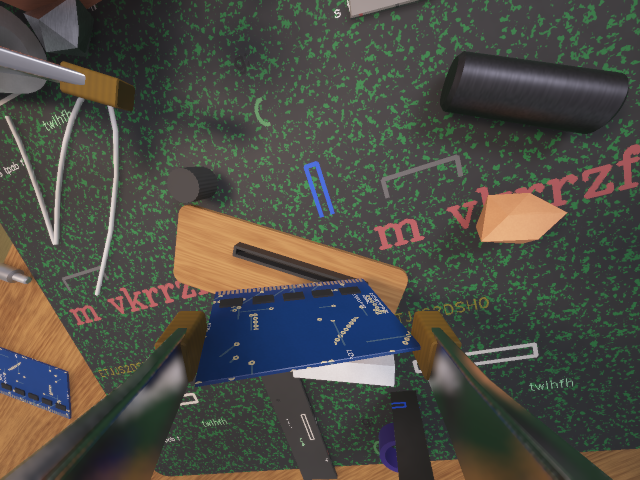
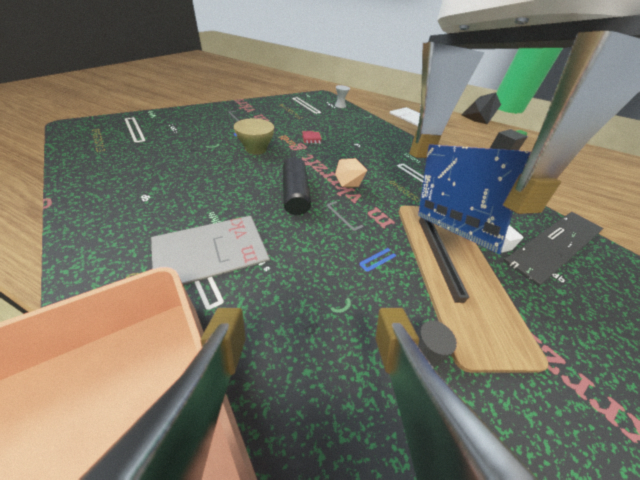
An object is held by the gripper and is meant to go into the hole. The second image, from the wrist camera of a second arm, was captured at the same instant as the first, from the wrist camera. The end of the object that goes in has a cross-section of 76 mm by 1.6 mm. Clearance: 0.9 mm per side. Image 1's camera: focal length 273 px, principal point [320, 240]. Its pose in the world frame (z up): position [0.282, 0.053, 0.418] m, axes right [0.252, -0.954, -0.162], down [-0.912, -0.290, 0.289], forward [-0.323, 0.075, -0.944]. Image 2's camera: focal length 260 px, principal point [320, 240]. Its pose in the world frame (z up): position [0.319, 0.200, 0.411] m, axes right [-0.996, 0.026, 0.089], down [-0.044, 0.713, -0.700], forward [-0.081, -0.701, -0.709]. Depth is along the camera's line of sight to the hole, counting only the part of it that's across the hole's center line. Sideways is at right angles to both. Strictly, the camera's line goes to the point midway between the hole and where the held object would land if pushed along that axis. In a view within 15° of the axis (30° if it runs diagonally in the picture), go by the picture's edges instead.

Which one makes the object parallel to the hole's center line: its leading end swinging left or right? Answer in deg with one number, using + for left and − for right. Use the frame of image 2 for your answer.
18
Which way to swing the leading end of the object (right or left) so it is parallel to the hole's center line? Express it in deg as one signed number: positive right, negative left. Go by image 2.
-18
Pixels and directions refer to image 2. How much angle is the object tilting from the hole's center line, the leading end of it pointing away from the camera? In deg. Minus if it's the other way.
-15
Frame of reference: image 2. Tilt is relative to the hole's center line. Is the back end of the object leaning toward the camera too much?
No
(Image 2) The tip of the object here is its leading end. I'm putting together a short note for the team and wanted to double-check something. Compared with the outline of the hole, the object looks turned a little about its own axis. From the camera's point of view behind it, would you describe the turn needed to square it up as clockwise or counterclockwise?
Clockwise
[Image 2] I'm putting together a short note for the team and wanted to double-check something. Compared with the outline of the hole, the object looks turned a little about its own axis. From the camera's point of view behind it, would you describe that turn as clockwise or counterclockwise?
Counterclockwise
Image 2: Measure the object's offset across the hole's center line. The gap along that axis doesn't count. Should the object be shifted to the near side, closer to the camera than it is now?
Yes
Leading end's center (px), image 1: [293, 285]
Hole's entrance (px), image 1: [298, 271]
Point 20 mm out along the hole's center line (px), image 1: [289, 286]
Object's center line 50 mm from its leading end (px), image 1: [315, 352]
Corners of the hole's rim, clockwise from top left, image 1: [236, 248], [364, 289], [362, 294], [235, 254]
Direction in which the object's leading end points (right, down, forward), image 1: [-0.24, -0.31, 0.92]
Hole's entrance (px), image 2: [442, 250]
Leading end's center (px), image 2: [451, 231]
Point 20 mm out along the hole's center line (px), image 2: [454, 230]
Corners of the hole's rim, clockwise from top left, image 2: [424, 216], [427, 216], [466, 295], [461, 294]
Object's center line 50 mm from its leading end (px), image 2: [467, 157]
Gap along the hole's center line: 17.5 mm
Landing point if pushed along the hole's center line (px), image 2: [441, 248]
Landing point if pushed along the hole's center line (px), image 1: [301, 272]
